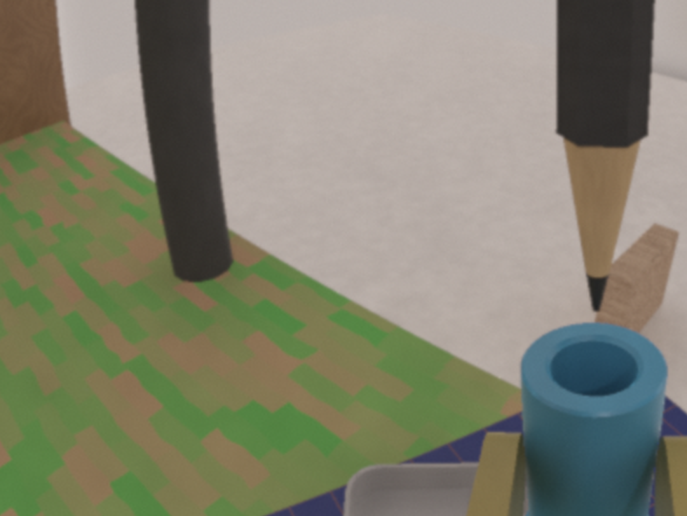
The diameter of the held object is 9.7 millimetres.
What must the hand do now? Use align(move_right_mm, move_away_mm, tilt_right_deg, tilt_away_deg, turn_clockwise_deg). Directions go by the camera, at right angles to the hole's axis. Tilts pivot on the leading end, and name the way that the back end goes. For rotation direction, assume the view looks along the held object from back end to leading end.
align(0.0, 0.0, 0, 0, 0)
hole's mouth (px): (594, 363)
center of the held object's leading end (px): (596, 309)
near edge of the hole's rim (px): (593, 392)
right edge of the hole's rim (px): (638, 364)
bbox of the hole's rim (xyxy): [550, 337, 638, 392]
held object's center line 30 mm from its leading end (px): (604, 60)
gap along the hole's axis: 8.4 mm
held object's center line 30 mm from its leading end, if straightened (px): (604, 60)
